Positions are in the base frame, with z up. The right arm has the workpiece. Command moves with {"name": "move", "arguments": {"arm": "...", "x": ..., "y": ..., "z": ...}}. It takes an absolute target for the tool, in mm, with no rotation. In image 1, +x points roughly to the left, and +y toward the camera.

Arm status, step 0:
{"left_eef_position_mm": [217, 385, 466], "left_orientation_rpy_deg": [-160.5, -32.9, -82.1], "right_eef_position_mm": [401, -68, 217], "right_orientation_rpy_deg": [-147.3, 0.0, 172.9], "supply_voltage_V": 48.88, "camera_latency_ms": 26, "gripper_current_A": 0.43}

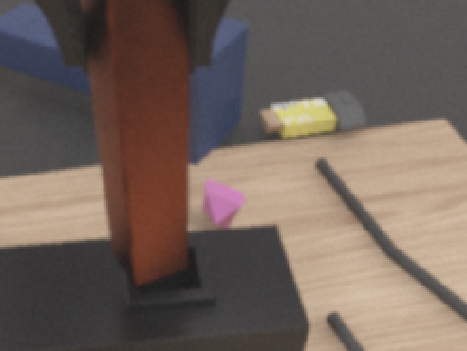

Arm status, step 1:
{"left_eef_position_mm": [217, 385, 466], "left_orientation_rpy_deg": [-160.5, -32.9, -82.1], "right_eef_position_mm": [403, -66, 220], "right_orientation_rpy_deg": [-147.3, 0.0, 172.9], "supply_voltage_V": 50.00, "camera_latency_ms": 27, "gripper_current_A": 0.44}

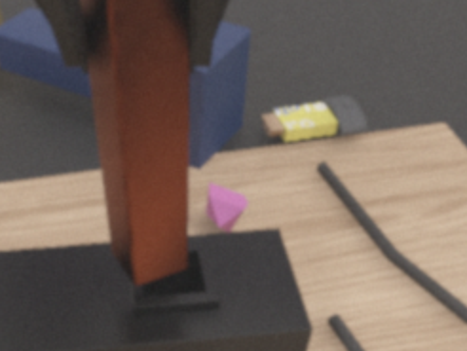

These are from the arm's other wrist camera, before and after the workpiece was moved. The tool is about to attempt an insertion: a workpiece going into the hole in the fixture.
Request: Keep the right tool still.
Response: {"name": "move", "arguments": {"arm": "right", "x": 403, "y": -66, "z": 220}}
